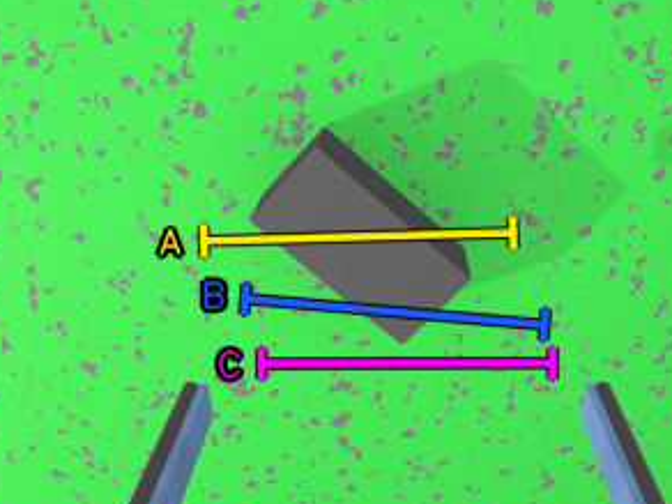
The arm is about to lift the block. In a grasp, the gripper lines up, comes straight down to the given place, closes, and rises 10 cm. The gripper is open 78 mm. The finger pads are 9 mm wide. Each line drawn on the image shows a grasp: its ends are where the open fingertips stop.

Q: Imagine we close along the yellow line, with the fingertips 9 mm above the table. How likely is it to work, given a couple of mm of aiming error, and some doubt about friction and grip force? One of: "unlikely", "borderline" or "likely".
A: likely
